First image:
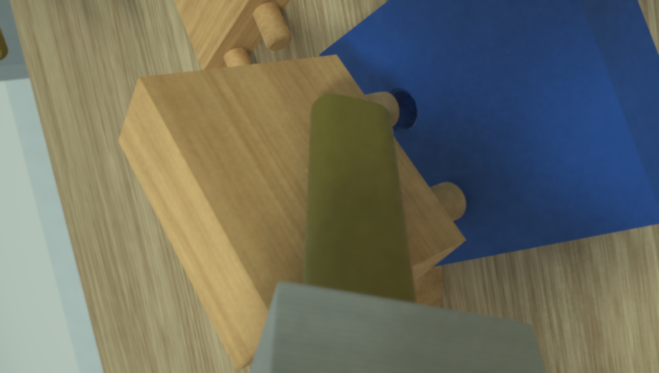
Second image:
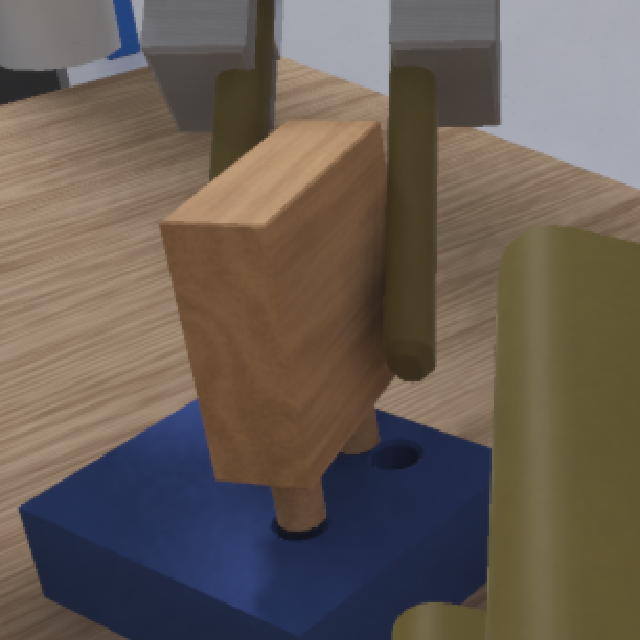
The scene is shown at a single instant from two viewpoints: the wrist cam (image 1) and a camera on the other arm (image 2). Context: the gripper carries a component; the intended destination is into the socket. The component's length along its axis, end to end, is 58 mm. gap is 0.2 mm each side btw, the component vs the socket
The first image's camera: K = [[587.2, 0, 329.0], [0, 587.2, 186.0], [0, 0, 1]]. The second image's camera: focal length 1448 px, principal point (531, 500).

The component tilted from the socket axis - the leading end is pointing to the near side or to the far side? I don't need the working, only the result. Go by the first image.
Far side
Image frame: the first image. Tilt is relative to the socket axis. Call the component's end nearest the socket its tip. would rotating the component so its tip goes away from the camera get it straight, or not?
no
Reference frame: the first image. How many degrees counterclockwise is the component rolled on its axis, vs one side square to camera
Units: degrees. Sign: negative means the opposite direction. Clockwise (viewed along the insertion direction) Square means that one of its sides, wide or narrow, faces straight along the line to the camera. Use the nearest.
24
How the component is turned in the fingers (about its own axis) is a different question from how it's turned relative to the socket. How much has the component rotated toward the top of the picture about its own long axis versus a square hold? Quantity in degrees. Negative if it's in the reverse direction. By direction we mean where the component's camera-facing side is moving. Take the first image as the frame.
-15
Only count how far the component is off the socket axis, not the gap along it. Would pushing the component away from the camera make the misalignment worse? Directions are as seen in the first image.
No
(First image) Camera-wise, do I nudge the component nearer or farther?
farther
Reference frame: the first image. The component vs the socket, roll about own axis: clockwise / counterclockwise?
Counterclockwise
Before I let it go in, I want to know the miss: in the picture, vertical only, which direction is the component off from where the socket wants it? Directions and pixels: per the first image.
Up
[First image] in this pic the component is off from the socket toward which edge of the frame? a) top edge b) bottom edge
a
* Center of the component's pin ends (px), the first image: (418, 153)
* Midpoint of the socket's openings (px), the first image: (418, 163)
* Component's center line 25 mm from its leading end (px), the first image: (336, 177)
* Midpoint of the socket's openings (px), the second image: (349, 487)
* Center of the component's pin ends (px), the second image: (331, 480)
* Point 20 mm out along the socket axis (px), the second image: (336, 391)
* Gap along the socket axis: 0.17 cm
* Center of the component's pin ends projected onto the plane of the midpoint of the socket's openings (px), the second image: (332, 488)
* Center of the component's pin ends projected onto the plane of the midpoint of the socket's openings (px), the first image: (423, 152)
